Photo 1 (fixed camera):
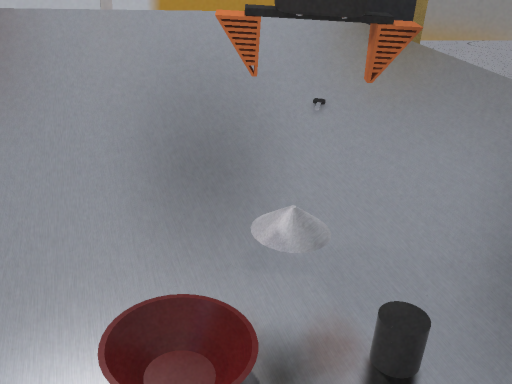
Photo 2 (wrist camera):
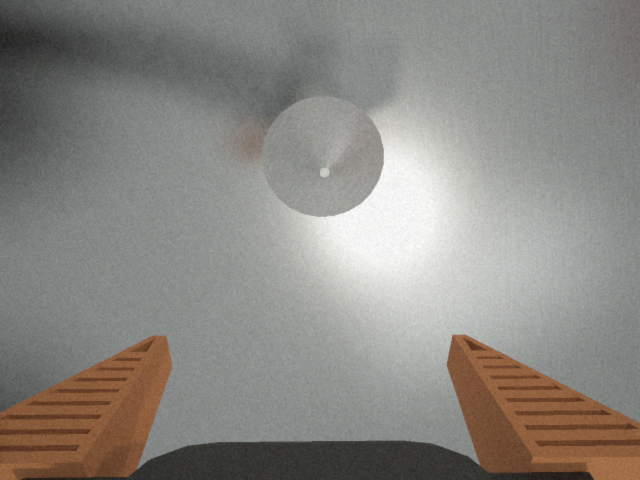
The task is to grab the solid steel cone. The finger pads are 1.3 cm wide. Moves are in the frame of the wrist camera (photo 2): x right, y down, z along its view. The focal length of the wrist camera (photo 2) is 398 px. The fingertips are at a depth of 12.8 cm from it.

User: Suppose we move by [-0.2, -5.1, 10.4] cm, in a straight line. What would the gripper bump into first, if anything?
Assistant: Nothing

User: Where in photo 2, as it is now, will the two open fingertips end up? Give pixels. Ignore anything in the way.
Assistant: [233, 213] and [387, 214]

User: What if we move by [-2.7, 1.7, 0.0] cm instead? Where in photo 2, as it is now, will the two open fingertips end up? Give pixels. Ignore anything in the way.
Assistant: [86, 405] and [367, 403]

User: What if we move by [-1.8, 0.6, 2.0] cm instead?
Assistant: [142, 352] and [384, 351]
